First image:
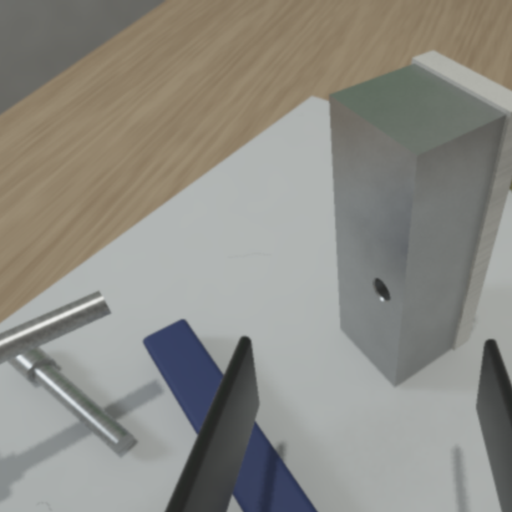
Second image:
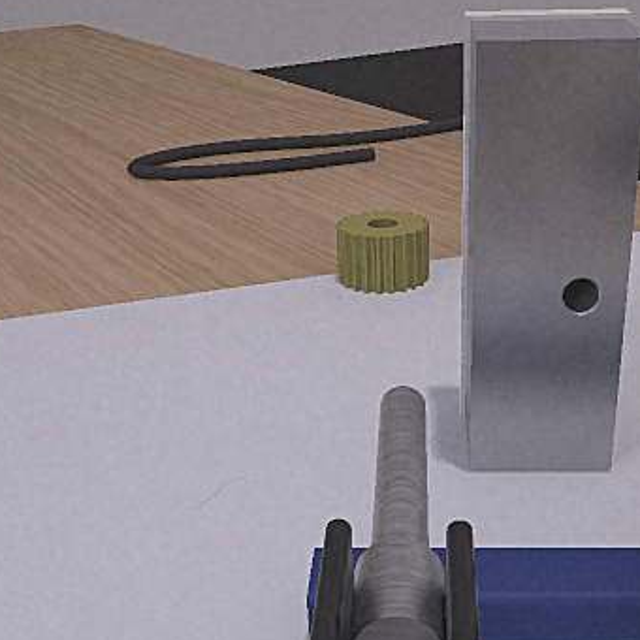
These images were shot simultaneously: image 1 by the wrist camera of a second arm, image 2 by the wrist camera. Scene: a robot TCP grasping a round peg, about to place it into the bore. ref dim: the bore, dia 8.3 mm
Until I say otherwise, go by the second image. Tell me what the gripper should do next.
Move the round peg 37.6 mm to the right and 16.0 mm away from the viewer. Then slide it straight in.
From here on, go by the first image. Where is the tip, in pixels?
(105, 301)
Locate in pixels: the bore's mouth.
(381, 290)
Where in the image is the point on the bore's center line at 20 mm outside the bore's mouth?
(331, 319)
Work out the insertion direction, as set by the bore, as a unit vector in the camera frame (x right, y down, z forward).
[0.79, -0.46, 0.40]
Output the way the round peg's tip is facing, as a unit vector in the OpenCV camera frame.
[0.79, -0.44, 0.43]
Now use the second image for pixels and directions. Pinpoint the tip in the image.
(403, 406)
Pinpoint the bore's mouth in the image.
(581, 296)
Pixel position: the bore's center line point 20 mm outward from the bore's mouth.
(593, 330)
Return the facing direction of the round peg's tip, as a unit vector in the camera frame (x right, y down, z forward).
[0.02, -0.46, 0.89]
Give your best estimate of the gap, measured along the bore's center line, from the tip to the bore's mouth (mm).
72.9
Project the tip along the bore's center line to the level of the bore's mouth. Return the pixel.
(408, 261)
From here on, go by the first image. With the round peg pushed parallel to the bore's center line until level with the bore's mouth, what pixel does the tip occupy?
(311, 206)
